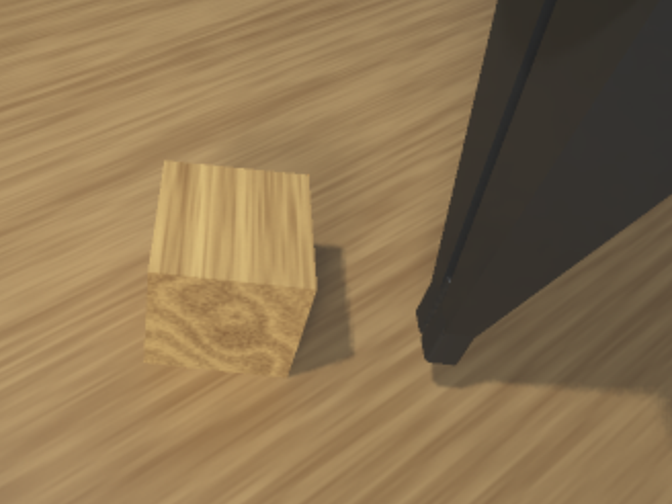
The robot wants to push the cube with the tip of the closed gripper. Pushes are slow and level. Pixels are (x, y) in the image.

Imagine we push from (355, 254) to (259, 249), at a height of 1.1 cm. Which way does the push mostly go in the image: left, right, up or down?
left

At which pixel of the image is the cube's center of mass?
(225, 269)

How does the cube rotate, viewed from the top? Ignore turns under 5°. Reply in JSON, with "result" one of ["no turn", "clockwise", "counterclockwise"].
{"result": "counterclockwise"}
